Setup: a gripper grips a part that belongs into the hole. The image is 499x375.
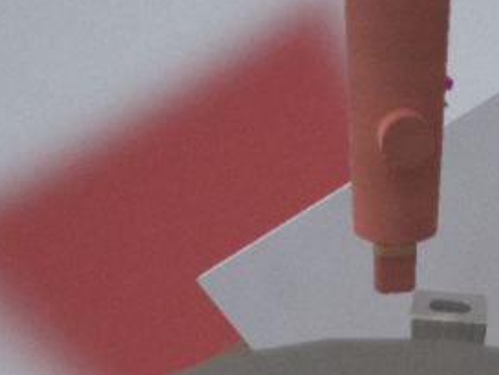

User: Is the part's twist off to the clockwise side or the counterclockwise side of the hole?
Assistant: counterclockwise

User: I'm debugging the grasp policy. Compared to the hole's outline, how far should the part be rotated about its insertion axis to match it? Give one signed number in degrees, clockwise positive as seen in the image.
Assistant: 16°

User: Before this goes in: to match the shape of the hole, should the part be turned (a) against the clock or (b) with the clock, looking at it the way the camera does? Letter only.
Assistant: b

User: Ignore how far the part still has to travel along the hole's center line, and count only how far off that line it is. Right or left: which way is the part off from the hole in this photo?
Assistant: It's off to the left.

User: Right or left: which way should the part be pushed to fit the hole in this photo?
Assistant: It should be pushed to the right.

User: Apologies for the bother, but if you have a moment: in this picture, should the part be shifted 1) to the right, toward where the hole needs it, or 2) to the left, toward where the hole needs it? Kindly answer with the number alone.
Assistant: 1

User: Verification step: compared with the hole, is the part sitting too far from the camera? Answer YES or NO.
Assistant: YES

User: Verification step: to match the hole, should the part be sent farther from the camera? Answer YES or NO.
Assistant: NO
